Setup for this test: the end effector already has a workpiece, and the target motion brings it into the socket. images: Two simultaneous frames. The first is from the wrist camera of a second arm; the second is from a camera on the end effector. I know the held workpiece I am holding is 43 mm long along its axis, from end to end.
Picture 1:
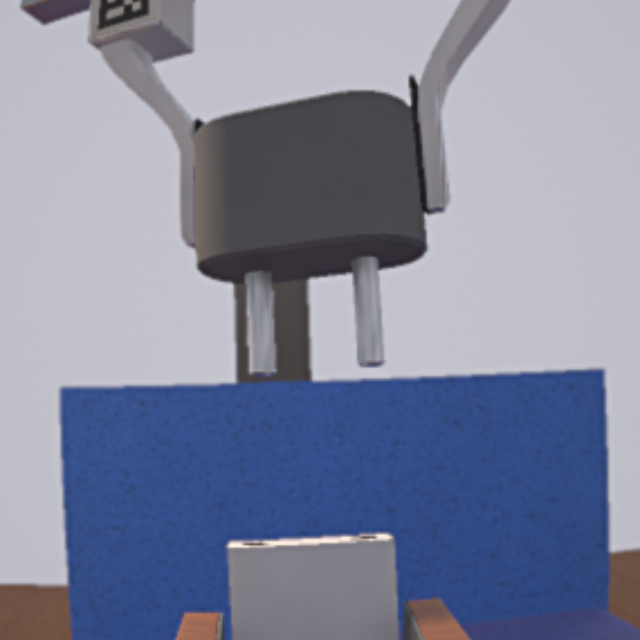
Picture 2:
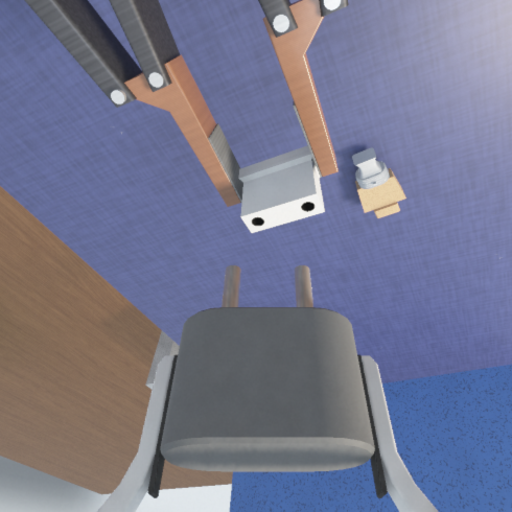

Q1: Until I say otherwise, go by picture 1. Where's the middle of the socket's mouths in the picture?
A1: [309, 541]
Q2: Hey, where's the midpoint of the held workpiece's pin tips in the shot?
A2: [315, 371]
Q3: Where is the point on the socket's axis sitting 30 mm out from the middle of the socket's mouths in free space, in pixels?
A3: [301, 370]
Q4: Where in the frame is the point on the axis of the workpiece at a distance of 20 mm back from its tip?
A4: [309, 253]
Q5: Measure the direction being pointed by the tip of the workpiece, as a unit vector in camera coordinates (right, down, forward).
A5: [0.05, 0.98, -0.18]
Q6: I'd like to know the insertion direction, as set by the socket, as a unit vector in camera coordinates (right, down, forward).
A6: [0.05, 0.98, -0.18]
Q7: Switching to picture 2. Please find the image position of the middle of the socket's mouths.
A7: [282, 214]
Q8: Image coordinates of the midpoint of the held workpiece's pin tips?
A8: [267, 268]
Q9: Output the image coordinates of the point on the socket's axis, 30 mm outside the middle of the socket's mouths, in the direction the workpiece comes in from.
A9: [285, 287]
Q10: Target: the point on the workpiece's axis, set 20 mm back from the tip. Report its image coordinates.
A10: [267, 338]
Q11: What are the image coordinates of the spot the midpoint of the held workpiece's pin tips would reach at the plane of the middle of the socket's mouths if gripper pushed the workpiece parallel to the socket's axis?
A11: [267, 198]
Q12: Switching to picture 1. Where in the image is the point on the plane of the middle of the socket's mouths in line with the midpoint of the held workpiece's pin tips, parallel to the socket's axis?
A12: [324, 546]
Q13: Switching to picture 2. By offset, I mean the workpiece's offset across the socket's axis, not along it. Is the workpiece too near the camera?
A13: Yes
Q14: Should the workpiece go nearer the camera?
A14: No
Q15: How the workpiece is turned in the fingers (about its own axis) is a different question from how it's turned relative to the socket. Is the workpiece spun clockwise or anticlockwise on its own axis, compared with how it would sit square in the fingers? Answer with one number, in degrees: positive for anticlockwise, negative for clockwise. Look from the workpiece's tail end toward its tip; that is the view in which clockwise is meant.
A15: 0
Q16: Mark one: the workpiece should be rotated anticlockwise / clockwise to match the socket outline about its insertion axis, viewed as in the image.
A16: anticlockwise
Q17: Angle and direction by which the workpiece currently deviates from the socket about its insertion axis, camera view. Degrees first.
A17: 23° clockwise
